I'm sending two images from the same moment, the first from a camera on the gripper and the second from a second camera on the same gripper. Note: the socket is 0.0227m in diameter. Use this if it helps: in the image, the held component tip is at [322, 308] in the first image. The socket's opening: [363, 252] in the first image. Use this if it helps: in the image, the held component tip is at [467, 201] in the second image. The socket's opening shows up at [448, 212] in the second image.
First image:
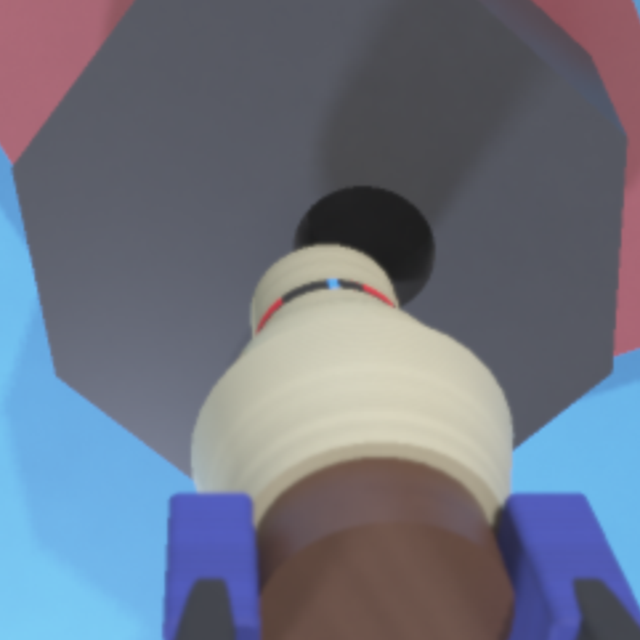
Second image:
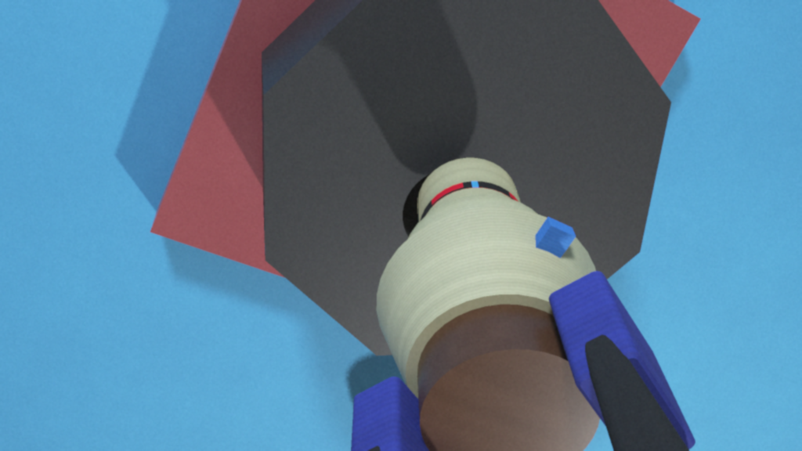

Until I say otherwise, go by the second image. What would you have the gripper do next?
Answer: Swing the held component's rear end 9.3° right and 5.8° up in the image, pivoting on its tip. Move the held component 1 mm left and 7 mm down in the image. Then guide it straight in.
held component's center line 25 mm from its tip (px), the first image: [339, 395]
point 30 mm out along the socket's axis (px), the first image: [348, 343]
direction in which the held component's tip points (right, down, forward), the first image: [-0.01, -0.49, 0.87]
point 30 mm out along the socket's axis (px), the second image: [483, 269]
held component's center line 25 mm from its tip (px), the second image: [478, 261]
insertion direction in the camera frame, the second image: [-0.17, -0.40, 0.90]
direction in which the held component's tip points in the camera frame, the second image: [-0.01, -0.49, 0.87]
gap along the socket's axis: 10 mm
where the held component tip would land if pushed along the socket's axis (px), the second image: [455, 184]
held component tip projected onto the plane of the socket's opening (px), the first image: [328, 278]

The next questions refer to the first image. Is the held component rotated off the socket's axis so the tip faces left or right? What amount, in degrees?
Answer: 10.9° left

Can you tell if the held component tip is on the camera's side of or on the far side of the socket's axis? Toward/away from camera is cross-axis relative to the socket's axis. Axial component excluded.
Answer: far side

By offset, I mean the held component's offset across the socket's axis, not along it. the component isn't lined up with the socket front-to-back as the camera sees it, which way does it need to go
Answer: forward, toward the camera

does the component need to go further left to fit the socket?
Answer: no
